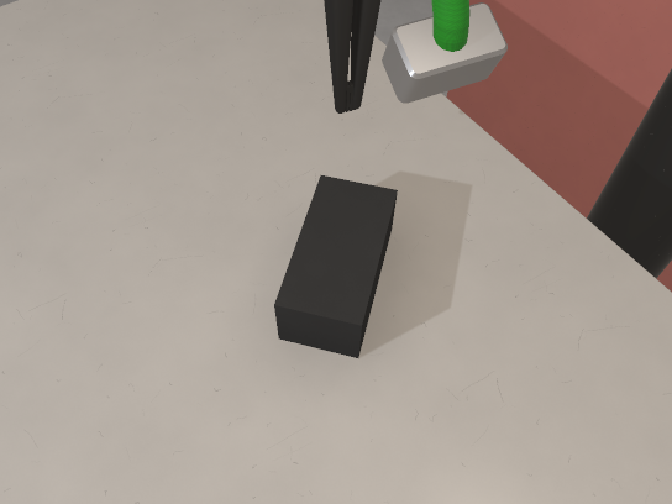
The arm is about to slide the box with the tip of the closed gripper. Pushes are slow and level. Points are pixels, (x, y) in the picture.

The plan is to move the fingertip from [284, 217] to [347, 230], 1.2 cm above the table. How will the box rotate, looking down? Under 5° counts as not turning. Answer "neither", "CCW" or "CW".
CW
